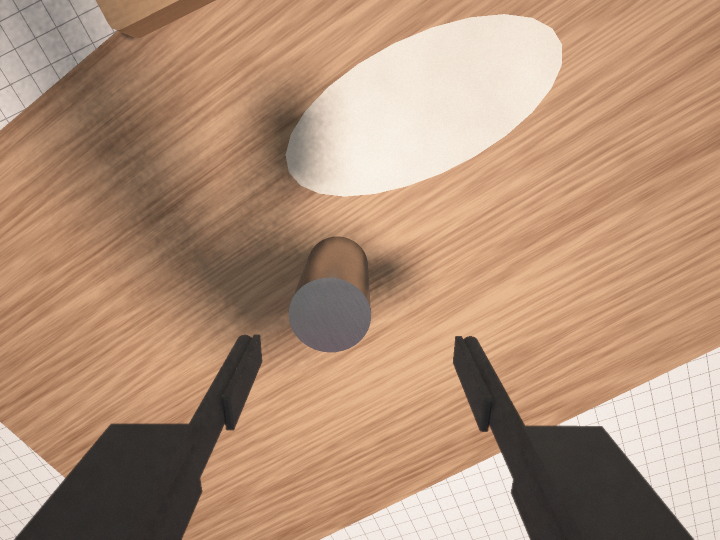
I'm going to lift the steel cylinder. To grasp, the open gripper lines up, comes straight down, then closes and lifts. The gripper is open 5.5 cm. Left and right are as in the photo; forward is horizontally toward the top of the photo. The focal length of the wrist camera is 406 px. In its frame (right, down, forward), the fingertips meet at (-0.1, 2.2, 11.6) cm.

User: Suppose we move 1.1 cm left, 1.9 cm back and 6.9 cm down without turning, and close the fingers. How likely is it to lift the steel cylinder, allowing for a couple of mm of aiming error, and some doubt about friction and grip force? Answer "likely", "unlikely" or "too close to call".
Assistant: too close to call
